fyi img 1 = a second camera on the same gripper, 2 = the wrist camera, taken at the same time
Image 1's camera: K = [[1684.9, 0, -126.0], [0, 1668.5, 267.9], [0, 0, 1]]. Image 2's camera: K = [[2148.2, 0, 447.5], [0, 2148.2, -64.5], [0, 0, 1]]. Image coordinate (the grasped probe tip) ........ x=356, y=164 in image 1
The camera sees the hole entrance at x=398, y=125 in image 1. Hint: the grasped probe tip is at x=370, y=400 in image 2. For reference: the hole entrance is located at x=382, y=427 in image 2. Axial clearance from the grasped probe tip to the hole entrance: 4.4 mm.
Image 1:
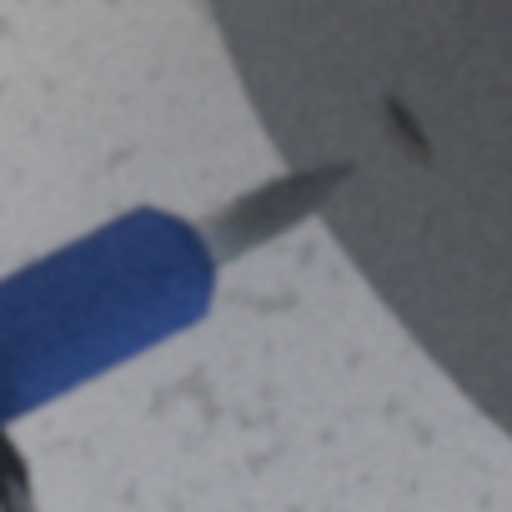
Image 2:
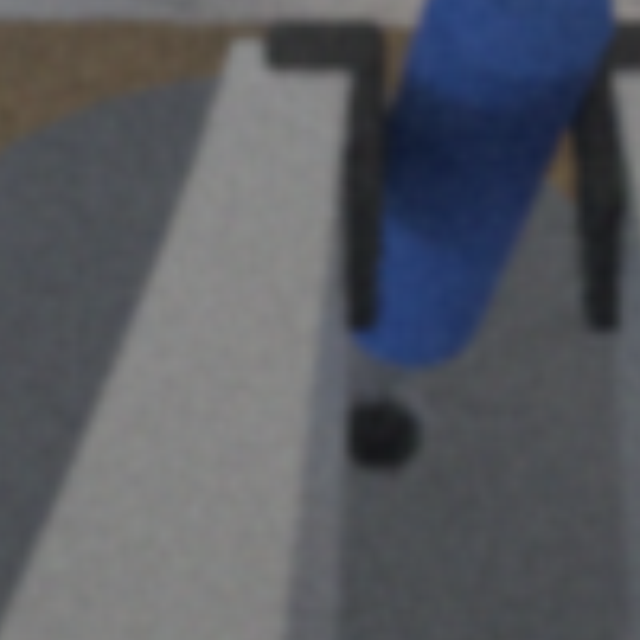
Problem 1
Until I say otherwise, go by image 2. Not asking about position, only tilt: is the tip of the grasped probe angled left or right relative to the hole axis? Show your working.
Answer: Tip at x=370, y=400
30 mm back along its center line: x=446, y=200
If it were straight, that would be at x=358, y=170
The difference has a component of 86.4 px right
At about 16.22 px/mm, that's 86.4 / 16.22 = 5.3 mm
Its back end leans asin(5.3 / 30) = 10° that way, so its tip points left
=> left

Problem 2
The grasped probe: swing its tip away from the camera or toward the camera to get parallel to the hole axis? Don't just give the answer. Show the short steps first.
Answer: Tip at x=370, y=400
30 mm back along its center line: x=446, y=200
If it were straight, that would be at x=358, y=170
The difference has a component of 29.9 px toward the camera
At about 13.67 px/mm, that's 29.9 / 13.67 = 2.2 mm
Its back end leans asin(2.2 / 30) = 4° that way, so its tip points away from the camera
=> toward
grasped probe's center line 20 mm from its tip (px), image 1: x=135, y=281
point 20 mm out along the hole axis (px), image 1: x=187, y=273
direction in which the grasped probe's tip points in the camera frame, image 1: [0.88, -0.46, 0.15]
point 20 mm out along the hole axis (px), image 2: x=375, y=289
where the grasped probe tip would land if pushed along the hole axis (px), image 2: x=372, y=428
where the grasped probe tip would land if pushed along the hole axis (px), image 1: x=402, y=132

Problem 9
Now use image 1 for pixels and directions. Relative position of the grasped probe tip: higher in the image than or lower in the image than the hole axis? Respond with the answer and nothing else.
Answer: lower

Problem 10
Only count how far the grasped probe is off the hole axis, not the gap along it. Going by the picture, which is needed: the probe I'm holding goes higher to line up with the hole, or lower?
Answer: higher
